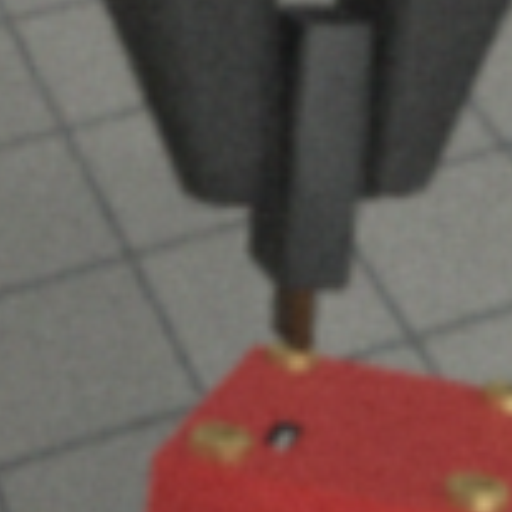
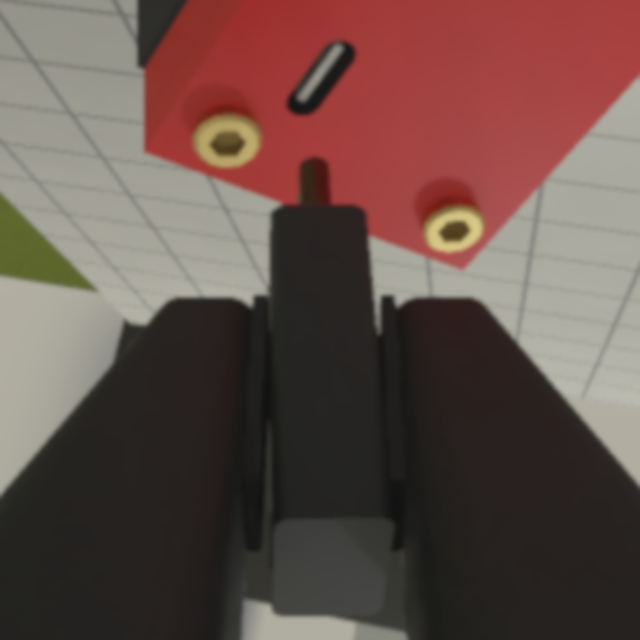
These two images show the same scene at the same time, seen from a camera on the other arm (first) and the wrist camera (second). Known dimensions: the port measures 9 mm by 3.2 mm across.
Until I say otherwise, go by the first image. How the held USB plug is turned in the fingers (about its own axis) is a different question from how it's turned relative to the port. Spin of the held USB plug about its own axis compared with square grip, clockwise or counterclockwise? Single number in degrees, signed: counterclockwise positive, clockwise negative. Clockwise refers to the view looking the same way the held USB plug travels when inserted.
-3
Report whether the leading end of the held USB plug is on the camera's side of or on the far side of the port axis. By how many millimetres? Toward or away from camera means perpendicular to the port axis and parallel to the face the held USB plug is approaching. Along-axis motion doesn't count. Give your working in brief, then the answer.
The first image: tip at [290, 340], port at [283, 434]
The second image: tip at [312, 191], port at [320, 79]
Let g be the gap along the axis, d the offset away from the first image's camera, and s the offset to the right in the first image
s ≈ -0.6 mm
In the first image it looks 9.3 mm out along the axis: 0.95 g + 0.31 d = 9.3
In the second image it looks 8.9 mm out along the axis: 0.61 g - 0.68 d + 0.41 s = 8.9
Solving: g = 11.0 mm, d = -3.6 mm
Final answer: camera's side, 3.6 mm
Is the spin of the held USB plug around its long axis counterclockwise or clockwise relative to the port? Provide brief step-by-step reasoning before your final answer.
Across its tip, its midline runs from [278, 340] to [302, 339]
Matched to the port, that would run from [278, 338] to [303, 342]
So it's rolled about 30° counterclockwise
Final answer: counterclockwise
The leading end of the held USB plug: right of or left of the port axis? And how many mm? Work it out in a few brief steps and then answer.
Tip at [290, 340], port at [283, 434]
Gap along the axis ≈ 11.0 mm
Pushed straight in, it lands at [276, 444]
Its miss has a component of 5.8 px left
Scale that way ≈ 9.87 px/mm
Offset = 5.8 / 9.87 = 0.6 mm
Final answer: left, 0.6 mm
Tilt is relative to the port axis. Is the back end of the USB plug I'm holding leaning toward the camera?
Yes.
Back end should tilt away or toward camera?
away
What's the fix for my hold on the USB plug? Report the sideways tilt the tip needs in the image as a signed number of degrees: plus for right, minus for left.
-3°
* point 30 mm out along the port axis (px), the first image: [323, 147]
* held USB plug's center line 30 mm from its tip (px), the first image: [316, 42]
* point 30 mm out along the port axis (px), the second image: [371, 342]
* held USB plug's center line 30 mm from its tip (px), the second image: [328, 528]
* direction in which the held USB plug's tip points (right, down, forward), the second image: [-0.04, -0.65, 0.75]
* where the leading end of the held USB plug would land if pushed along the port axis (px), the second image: [299, 108]
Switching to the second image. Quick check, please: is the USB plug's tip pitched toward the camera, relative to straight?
Yes
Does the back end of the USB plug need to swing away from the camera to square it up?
No
